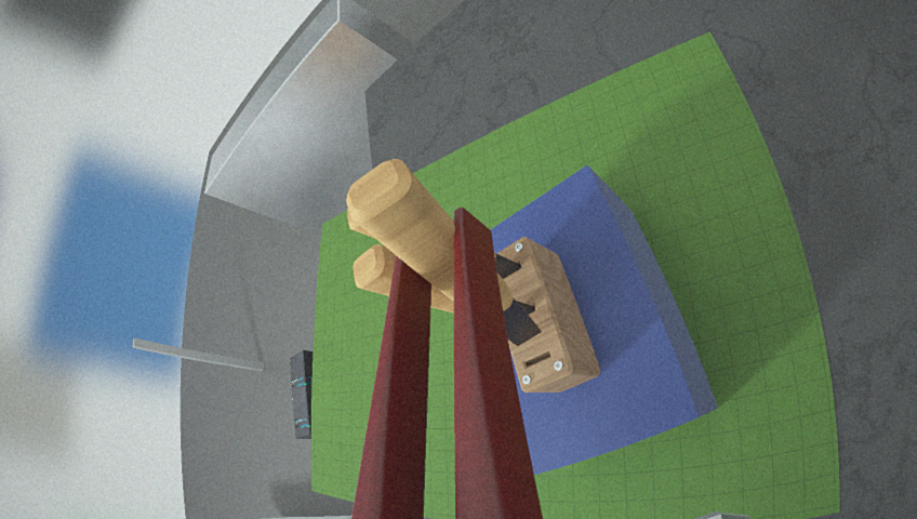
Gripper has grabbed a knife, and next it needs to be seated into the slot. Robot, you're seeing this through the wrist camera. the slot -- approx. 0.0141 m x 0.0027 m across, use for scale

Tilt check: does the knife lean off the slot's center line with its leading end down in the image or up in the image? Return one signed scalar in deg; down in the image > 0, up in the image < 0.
10
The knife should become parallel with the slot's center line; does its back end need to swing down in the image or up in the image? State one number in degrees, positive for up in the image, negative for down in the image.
-10
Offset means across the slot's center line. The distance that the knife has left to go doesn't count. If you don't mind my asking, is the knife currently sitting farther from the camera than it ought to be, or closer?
farther
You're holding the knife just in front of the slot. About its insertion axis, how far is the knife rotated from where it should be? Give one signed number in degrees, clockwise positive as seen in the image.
-11°
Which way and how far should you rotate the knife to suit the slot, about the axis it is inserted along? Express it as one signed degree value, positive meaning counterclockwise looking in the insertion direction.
-11°
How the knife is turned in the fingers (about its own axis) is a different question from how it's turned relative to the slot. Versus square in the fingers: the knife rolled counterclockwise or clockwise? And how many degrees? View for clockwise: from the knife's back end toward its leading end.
Counterclockwise, 11 degrees
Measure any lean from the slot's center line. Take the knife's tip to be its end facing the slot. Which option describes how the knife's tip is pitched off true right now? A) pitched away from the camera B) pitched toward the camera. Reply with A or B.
A
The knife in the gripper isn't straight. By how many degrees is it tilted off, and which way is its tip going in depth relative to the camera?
15°, tip away from the camera
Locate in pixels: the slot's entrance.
(536, 359)
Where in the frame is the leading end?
(529, 338)
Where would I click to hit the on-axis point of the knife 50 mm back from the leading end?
(494, 304)
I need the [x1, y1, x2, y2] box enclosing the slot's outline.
[524, 350, 550, 367]
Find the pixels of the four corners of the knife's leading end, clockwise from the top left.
(517, 344), (540, 330), (541, 332), (518, 346)
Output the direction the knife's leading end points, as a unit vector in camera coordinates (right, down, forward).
[0.40, 0.42, 0.81]
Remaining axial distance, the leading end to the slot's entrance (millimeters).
8 mm
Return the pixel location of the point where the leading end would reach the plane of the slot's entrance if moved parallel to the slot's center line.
(538, 340)
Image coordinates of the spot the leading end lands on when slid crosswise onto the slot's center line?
(527, 357)
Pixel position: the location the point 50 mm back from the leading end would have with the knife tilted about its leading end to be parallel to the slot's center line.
(458, 322)
